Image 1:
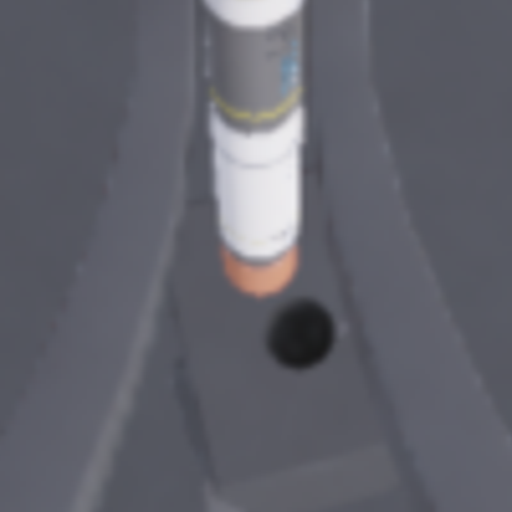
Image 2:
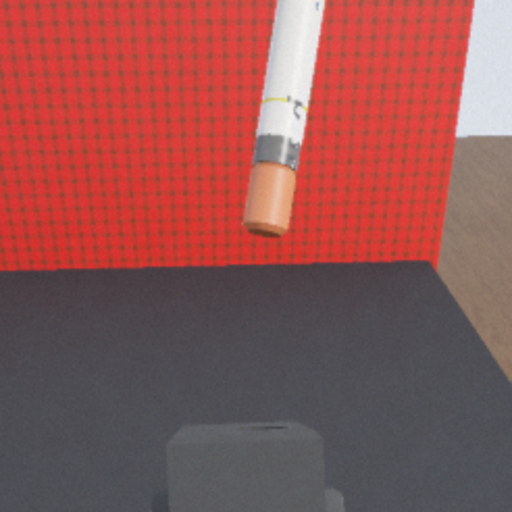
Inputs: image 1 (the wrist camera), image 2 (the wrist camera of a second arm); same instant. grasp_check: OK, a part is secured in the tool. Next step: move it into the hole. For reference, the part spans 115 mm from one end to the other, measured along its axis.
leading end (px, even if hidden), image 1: (259, 261)
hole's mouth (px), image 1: (299, 333)
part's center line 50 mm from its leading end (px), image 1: (255, 115)
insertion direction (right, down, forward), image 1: [0.21, 0.33, 0.92]
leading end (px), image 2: (264, 233)
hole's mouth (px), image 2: (260, 428)
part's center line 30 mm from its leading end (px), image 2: (291, 62)
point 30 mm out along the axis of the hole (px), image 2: (254, 259)
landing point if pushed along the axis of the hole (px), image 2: (271, 427)
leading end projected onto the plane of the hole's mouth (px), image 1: (310, 313)
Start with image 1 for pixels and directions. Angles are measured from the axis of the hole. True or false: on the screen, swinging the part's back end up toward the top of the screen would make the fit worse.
True
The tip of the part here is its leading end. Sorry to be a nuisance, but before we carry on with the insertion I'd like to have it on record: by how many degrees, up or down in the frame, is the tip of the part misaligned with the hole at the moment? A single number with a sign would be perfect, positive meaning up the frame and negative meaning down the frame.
-4.1°
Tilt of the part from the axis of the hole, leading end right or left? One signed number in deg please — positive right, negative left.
-10.7
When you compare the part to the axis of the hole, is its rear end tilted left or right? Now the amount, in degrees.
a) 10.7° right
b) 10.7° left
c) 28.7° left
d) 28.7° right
a
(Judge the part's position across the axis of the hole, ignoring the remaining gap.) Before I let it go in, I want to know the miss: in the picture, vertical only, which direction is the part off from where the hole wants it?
Up
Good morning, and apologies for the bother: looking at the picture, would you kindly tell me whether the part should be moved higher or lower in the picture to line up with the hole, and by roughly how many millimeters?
Lower, by 3 mm
